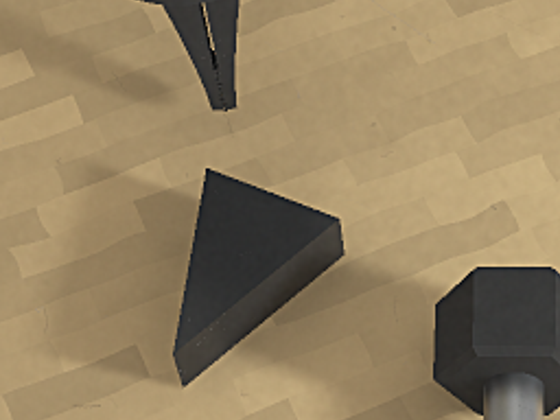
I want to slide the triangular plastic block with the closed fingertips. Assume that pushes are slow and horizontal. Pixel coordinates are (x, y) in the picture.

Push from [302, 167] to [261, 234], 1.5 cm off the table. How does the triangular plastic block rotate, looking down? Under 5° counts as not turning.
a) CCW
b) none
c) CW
b
